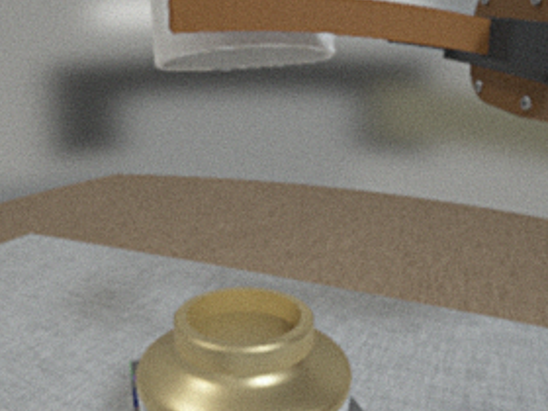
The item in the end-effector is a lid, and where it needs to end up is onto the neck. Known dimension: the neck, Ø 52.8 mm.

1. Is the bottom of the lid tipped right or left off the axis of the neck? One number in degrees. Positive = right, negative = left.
3

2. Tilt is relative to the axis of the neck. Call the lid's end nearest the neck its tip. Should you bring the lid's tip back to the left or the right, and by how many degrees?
The left, 3°

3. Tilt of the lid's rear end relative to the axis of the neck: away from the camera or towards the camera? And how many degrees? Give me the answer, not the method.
0 degrees
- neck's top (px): [243, 313]
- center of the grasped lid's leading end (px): [244, 59]
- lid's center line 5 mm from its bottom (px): [243, 44]
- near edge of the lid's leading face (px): [245, 46]
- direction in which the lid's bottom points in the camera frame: [0.08, 0.92, 0.38]

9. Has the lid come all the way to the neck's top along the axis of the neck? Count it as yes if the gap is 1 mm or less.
no
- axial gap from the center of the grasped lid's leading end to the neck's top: 90 mm
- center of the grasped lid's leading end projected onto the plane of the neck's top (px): [247, 313]
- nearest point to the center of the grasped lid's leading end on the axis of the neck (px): [240, 59]
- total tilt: 3 degrees
